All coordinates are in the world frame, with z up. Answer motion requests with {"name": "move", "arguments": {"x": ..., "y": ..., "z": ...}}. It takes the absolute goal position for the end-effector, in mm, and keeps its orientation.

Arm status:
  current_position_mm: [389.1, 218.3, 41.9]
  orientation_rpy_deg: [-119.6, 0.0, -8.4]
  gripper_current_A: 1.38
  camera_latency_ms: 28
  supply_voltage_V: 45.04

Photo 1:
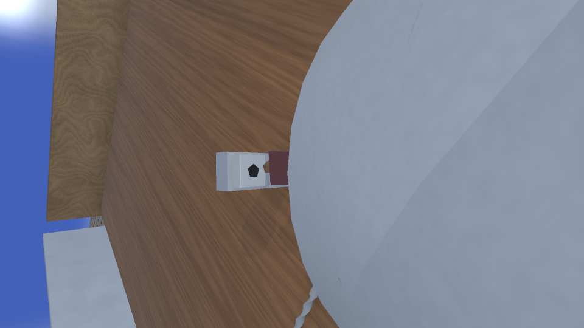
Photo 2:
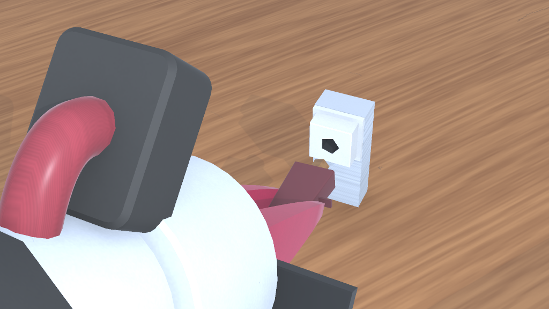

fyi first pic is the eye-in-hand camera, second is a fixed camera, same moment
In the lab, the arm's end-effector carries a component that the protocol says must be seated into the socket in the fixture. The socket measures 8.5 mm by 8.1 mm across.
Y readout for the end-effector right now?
218.3
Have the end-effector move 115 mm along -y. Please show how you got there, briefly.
Now at [389.1, 218.3, 41.9]
Move by [0.0, -115.0, 0.0]
x: 389.1 + 0.0 = 389.1
y: 218.3 - 115.0 = 103.3
z: 41.9 + 0.0 = 41.9
Answer: {"name": "move", "arguments": {"x": 389.1, "y": 103.3, "z": 41.9}}
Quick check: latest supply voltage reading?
45.04 V
